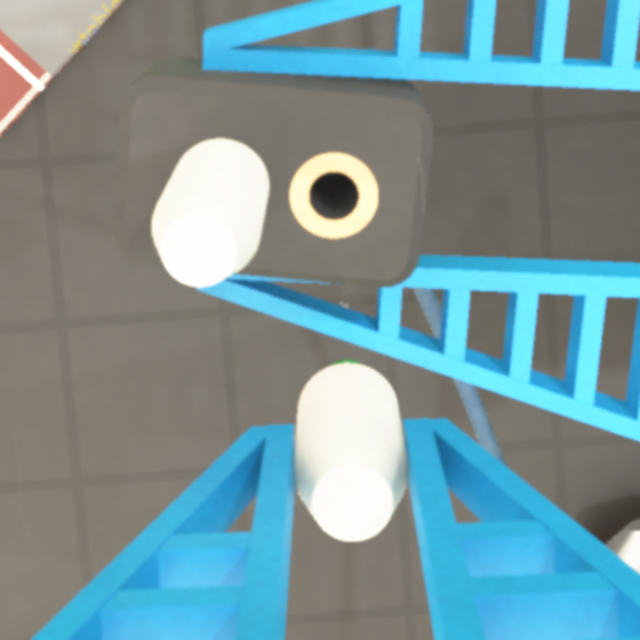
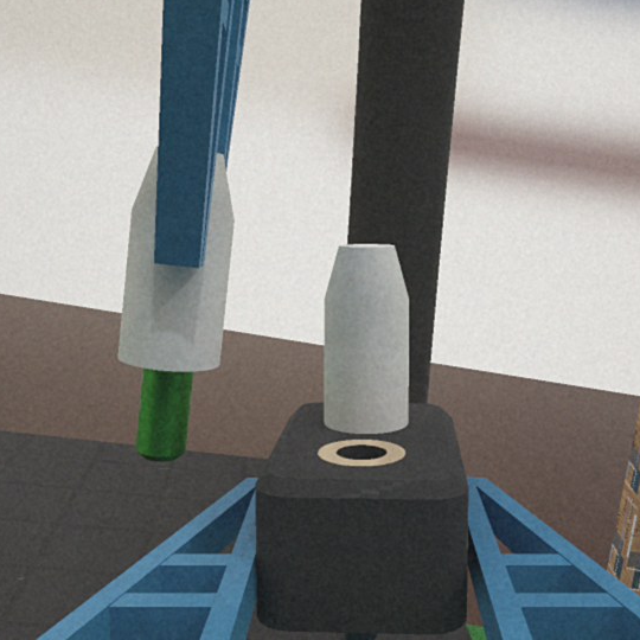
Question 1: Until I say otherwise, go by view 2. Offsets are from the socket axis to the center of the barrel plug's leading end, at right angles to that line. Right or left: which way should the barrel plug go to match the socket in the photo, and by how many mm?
Right, 22.8 mm
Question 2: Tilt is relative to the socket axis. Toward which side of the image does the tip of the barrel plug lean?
Left
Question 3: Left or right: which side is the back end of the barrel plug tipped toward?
Right
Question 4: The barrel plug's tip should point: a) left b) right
b
